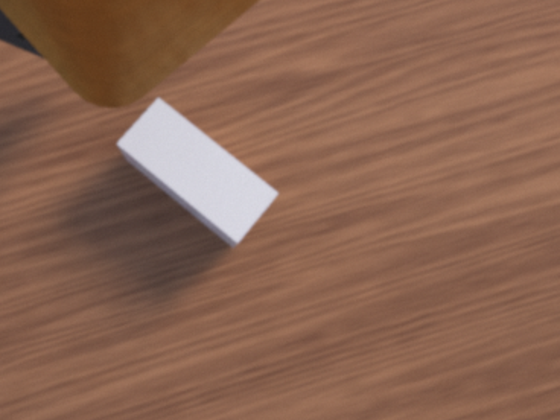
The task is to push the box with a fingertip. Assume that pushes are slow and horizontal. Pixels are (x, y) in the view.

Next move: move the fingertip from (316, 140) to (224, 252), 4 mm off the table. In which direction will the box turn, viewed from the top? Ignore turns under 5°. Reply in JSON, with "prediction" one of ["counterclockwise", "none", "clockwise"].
{"prediction": "clockwise"}
